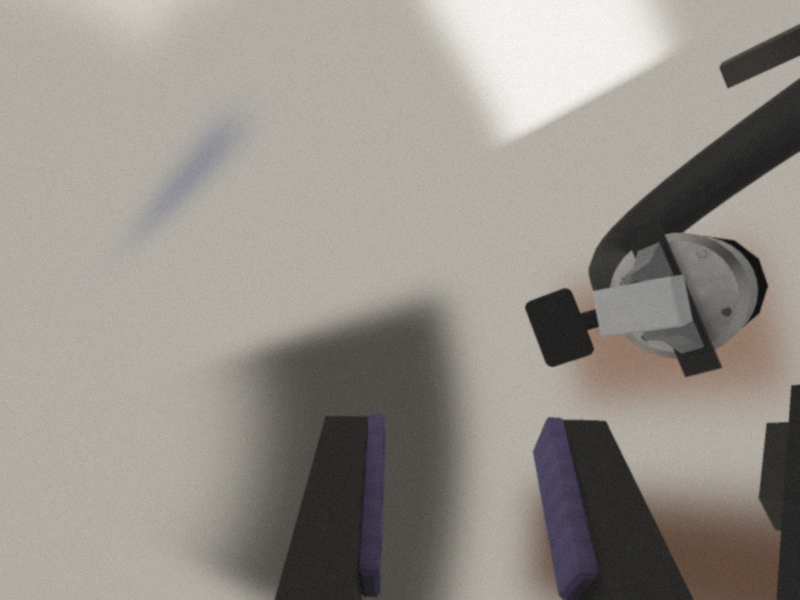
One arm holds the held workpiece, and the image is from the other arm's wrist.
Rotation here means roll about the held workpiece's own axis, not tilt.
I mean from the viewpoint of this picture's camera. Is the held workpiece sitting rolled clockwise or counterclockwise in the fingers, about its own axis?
Clockwise
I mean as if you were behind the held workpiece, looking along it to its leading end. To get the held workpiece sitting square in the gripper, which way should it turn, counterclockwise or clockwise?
Clockwise
